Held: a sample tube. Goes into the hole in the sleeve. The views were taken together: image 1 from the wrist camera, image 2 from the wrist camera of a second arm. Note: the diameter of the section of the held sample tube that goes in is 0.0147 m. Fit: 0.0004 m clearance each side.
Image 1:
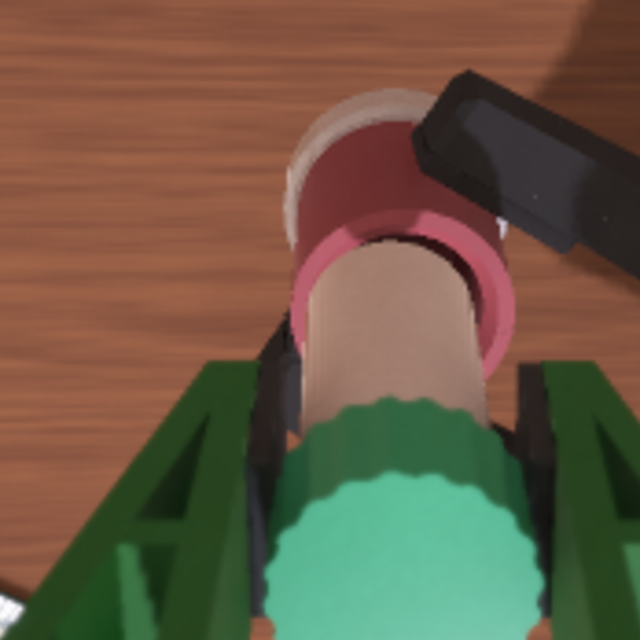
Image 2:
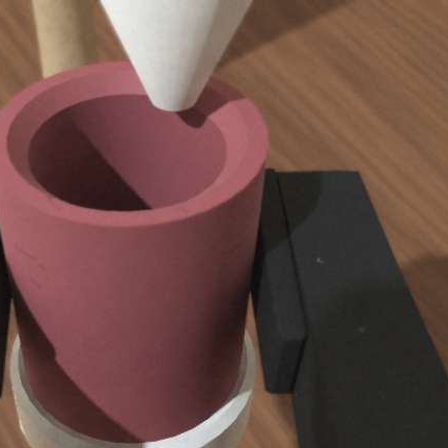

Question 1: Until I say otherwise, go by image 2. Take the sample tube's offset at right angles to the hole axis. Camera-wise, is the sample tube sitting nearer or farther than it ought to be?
farther
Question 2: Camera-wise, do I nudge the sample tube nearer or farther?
nearer
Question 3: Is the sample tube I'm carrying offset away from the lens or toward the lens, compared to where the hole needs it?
It's offset away from the lens.
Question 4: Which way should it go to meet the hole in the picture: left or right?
Left
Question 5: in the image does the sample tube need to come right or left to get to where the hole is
left
